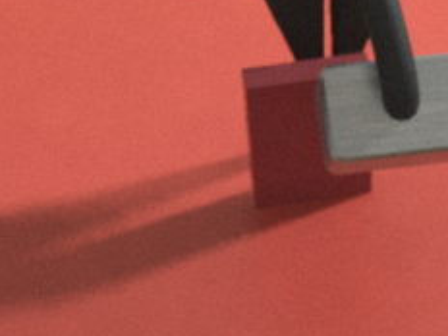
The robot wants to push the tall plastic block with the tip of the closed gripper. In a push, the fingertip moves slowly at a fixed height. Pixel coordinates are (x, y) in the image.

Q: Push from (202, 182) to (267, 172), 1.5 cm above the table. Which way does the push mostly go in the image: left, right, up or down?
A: right

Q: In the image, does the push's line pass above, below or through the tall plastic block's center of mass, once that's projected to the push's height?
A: Through it

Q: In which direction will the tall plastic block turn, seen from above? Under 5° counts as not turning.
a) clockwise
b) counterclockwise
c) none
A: c
